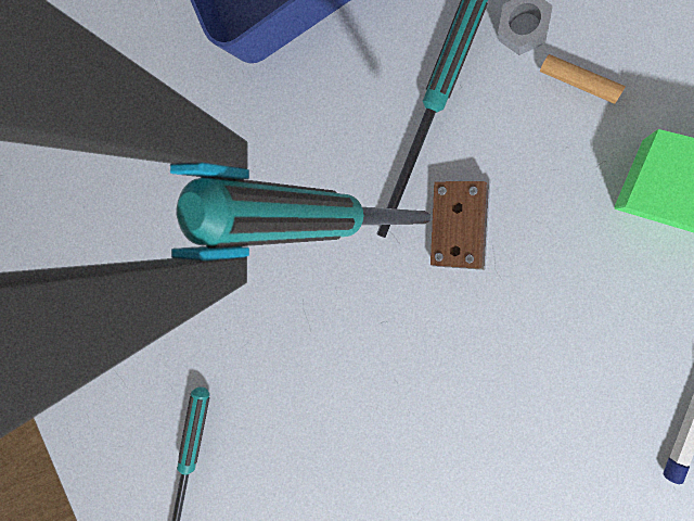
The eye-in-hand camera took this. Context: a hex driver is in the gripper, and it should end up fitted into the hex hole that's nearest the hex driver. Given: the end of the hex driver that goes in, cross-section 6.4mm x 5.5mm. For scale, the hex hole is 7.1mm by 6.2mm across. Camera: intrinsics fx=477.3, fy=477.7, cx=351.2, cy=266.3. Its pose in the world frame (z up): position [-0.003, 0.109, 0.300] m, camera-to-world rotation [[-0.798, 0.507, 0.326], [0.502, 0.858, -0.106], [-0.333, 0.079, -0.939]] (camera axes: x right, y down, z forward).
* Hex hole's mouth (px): (457, 207)
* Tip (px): (425, 217)
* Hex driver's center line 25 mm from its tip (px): (407, 217)
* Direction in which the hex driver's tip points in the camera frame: [0.45, -0.08, 0.89]
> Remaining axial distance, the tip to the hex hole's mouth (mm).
Can't tell exactly when looking along the axis: probably 39 to 69 mm. A look from the side would help.
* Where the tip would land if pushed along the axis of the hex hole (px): (456, 219)
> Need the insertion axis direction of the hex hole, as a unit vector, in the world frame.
[-0.10, 0.07, -0.99]
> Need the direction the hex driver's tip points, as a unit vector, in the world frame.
[-0.11, 0.06, -0.99]
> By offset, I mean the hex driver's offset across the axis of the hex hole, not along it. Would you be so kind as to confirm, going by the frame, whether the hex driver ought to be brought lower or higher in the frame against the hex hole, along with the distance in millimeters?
Higher, 7 mm
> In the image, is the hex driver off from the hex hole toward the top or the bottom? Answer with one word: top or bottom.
bottom
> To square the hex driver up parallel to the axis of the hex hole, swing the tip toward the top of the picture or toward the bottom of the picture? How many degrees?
0.8° down
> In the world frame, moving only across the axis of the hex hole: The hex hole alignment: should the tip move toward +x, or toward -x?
-x
